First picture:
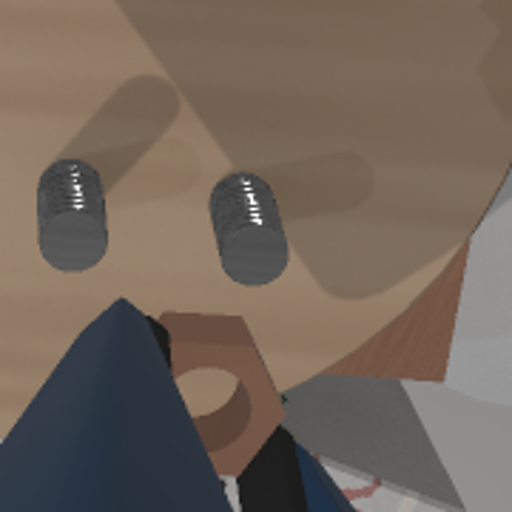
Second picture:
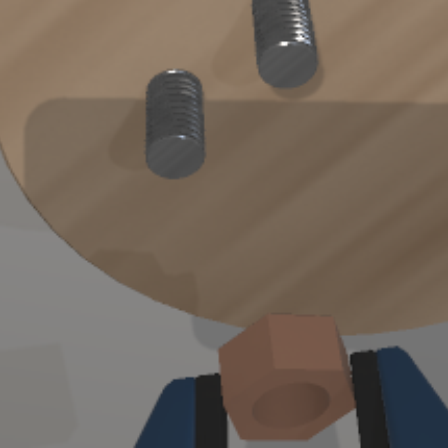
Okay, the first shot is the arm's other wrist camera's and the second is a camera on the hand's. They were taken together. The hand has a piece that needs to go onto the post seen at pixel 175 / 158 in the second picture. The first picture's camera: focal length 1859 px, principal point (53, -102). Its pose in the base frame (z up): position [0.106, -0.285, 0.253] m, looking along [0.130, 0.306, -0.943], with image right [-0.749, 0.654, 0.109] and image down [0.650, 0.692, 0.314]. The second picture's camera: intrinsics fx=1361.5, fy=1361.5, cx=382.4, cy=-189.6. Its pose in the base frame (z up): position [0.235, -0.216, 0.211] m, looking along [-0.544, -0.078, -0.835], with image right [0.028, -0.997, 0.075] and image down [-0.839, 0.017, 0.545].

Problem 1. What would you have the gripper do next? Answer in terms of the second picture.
Swing the piece's back end 3° to the left and 6° nearer to the camera, pivoting on its leading end. Move the piece 9 mm to the left and 3 mm further from the camera. Then guide it straight on.
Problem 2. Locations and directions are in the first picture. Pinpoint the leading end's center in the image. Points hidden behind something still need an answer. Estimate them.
(194, 375)
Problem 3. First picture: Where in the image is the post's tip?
(255, 256)
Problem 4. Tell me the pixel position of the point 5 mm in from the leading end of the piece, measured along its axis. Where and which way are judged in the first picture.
(205, 409)
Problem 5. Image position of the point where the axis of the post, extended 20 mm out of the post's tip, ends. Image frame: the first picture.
(288, 389)
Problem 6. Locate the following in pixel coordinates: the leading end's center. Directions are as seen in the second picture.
(283, 348)
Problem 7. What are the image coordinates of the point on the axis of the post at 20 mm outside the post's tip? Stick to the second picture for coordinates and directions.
(177, 324)
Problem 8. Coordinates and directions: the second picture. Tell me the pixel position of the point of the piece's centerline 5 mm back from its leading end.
(291, 404)
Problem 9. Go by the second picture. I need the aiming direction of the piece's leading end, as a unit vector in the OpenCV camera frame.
[-0.18, -0.57, 0.80]
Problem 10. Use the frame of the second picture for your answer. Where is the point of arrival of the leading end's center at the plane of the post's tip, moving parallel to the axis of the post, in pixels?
(263, 131)
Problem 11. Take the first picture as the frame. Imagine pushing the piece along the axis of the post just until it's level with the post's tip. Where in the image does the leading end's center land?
(166, 205)
